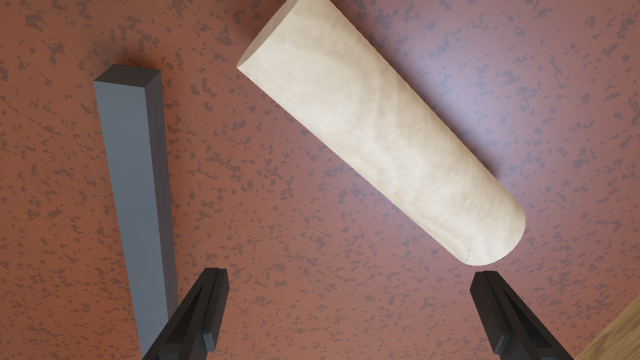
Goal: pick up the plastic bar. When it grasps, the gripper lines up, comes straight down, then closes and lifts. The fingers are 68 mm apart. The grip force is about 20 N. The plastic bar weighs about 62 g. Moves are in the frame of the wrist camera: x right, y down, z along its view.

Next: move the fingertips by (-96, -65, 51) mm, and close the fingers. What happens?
It's held firmly, and lifts cleanly.

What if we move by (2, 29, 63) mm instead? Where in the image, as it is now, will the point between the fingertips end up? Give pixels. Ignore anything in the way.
(343, 310)

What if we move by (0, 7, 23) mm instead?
(345, 283)

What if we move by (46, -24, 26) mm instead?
(478, 190)

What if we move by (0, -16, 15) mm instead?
(346, 215)

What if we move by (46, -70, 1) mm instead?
(512, 27)

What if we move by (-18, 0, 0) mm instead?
(284, 278)

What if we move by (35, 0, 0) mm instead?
(475, 278)
